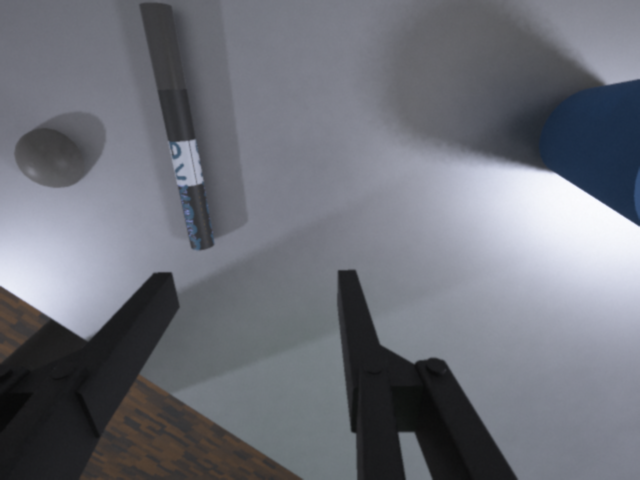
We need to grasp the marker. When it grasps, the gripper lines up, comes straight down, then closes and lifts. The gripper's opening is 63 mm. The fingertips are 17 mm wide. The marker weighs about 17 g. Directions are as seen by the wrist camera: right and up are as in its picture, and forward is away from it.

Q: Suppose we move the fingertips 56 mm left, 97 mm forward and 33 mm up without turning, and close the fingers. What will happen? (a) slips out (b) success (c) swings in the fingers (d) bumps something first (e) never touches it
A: b
